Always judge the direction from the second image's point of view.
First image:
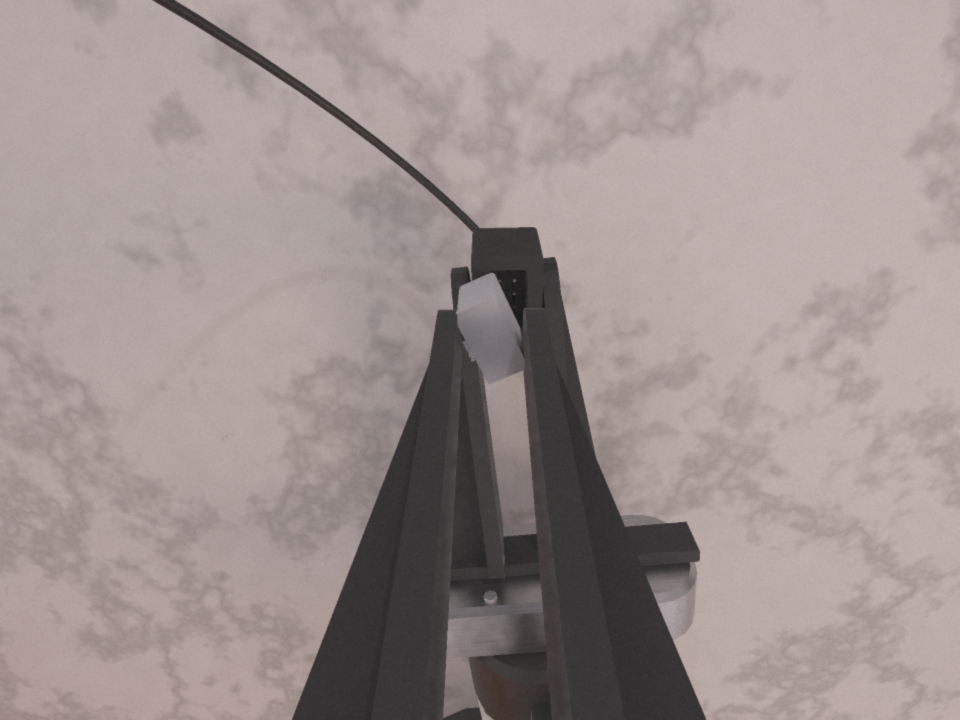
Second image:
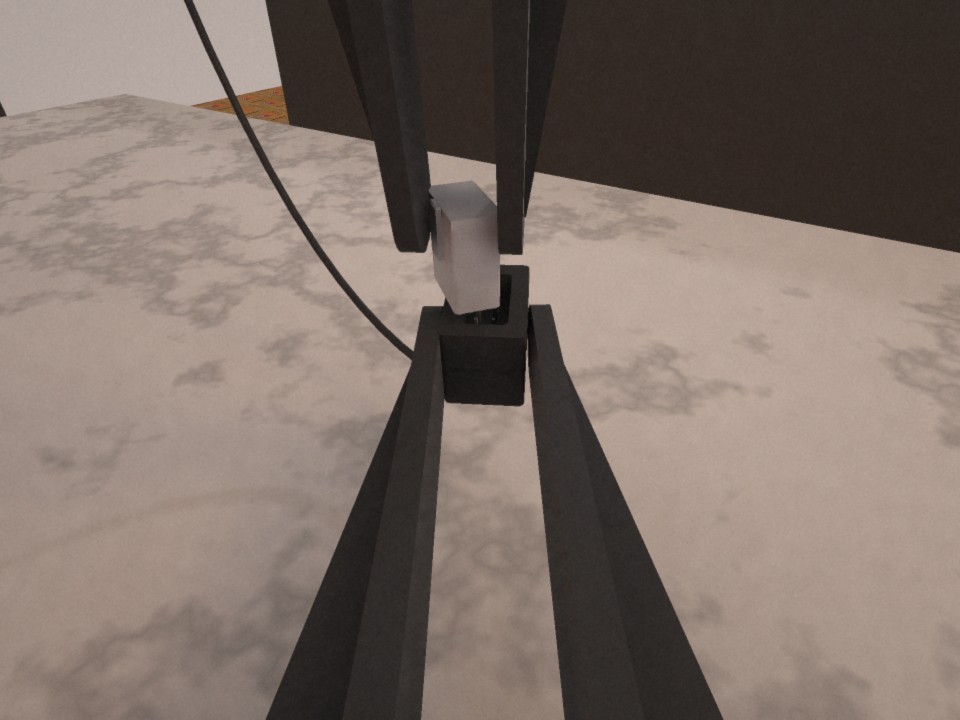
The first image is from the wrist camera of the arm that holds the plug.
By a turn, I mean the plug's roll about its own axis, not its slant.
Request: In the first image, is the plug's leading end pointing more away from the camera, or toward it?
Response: Away
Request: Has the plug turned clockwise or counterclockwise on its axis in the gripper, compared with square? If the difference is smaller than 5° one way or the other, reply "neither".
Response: Counterclockwise
